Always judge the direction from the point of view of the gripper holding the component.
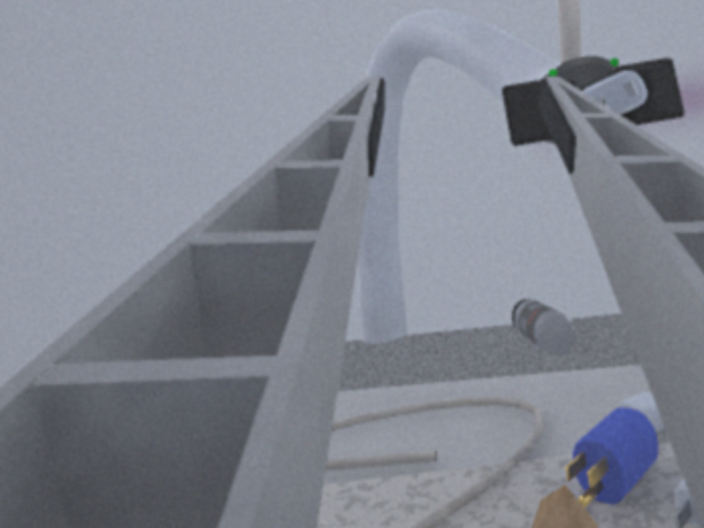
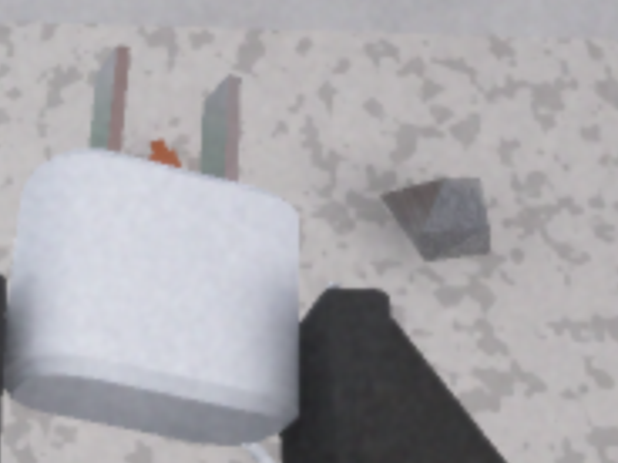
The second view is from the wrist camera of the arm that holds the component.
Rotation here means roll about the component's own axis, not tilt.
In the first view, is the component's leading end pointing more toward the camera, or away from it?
Toward
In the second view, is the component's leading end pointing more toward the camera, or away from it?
Away
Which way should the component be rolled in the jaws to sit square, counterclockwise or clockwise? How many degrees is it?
Counterclockwise, 15 degrees
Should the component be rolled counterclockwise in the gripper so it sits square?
Yes
